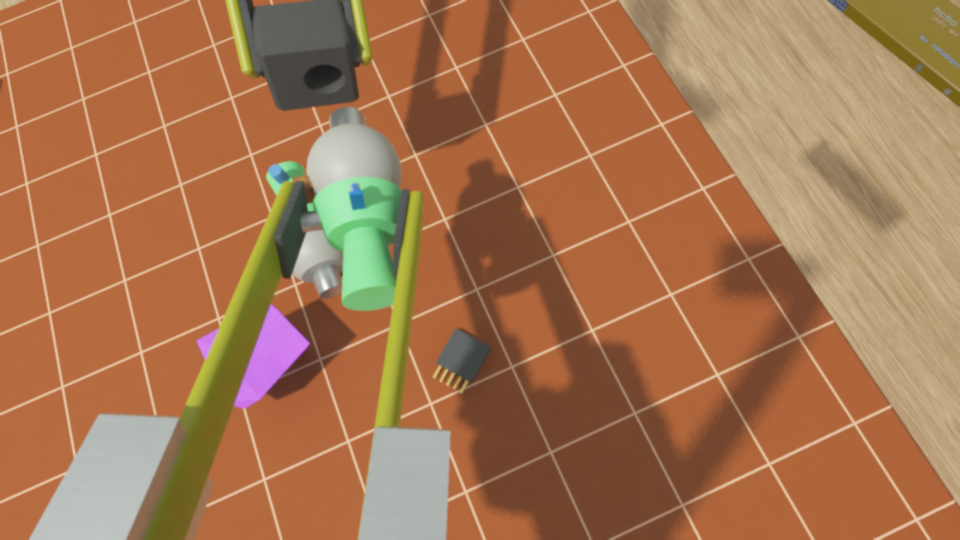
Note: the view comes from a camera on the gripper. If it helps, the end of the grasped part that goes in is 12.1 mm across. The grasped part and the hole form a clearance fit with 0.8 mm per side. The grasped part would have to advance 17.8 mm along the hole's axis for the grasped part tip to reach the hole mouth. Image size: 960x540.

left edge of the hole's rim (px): (304, 81)
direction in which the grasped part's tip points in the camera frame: [-0.21, -0.90, 0.39]
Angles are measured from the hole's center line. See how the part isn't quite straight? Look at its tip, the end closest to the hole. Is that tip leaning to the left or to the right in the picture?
Right
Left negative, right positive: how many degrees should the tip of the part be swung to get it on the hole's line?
-2°
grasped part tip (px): (347, 118)
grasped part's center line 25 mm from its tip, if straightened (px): (358, 180)
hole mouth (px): (324, 79)
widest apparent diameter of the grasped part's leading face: 34 px
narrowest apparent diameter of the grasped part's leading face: 22 px
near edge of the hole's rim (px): (321, 65)
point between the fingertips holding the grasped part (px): (355, 205)
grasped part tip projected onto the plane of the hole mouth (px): (339, 77)
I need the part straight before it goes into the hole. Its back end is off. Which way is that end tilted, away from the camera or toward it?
Toward the camera.
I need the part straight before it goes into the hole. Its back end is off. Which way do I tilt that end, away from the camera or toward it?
Away from the camera.
